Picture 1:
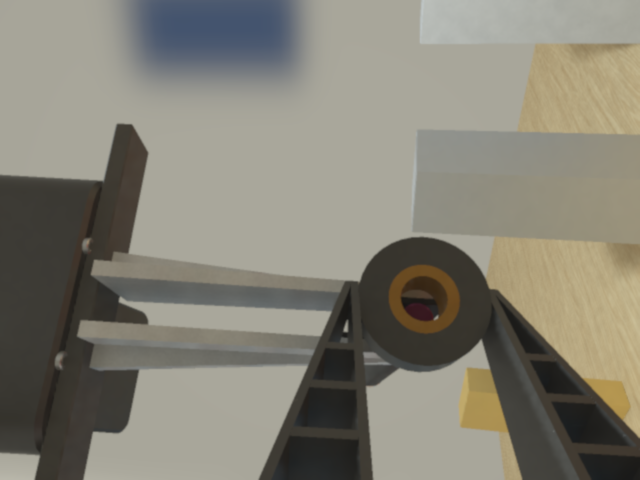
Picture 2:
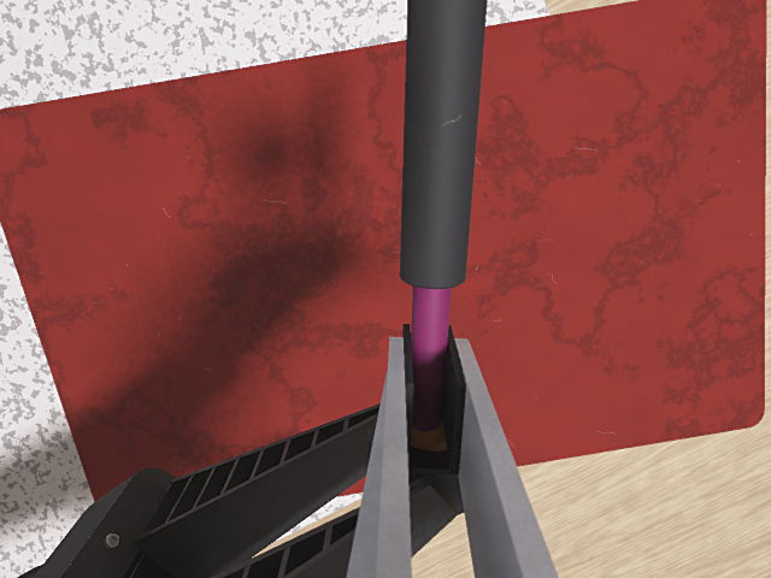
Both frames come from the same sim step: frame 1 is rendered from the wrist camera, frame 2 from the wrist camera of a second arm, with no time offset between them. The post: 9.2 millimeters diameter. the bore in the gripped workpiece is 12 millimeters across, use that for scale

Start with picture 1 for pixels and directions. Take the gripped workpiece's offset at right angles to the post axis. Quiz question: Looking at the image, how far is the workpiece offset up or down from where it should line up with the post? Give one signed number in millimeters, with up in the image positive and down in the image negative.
+1.9 mm

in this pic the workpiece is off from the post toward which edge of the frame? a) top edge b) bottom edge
a

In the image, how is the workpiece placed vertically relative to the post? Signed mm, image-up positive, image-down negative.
+1.9 mm

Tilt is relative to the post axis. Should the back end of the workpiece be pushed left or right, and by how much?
Right, 3°

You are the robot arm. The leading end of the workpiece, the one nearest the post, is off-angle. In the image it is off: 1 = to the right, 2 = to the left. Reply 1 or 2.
1
